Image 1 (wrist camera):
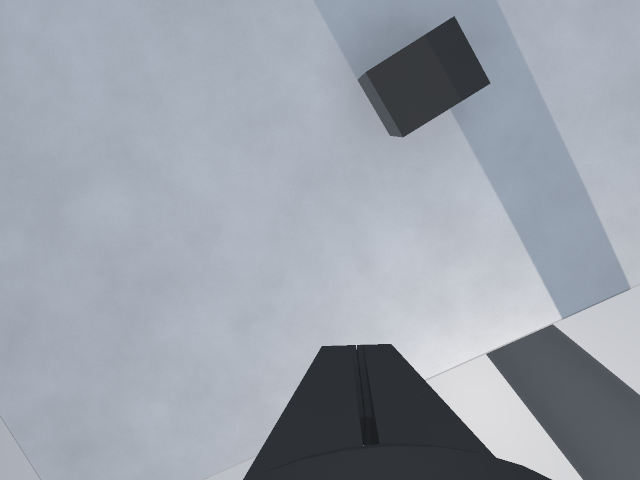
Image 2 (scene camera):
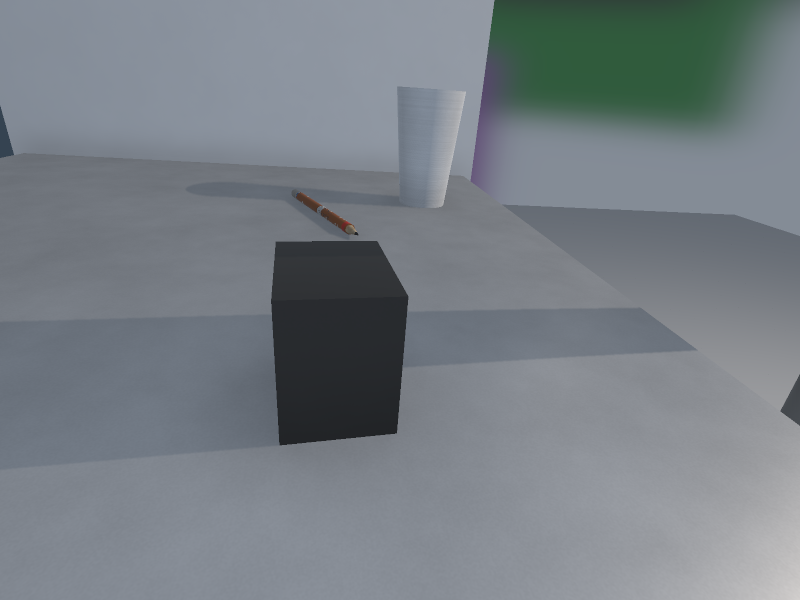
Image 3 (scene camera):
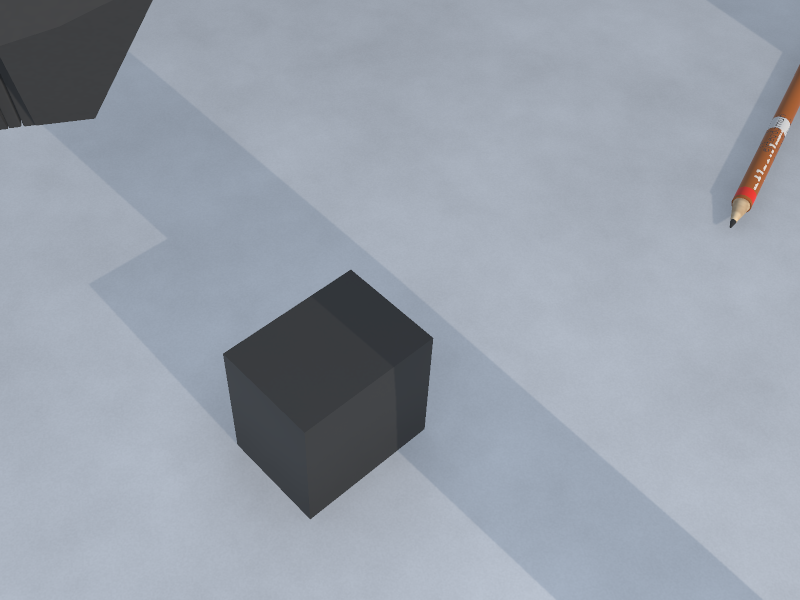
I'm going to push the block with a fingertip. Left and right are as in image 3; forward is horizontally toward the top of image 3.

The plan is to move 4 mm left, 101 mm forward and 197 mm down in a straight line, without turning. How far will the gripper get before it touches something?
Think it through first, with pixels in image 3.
Path of the gripper's tip: (19, 88) to (228, 374)
Height above the table: 218 mm to 21 mm
After 187 mm, a finger hits the block at (235, 367).
Answer: About 187 mm
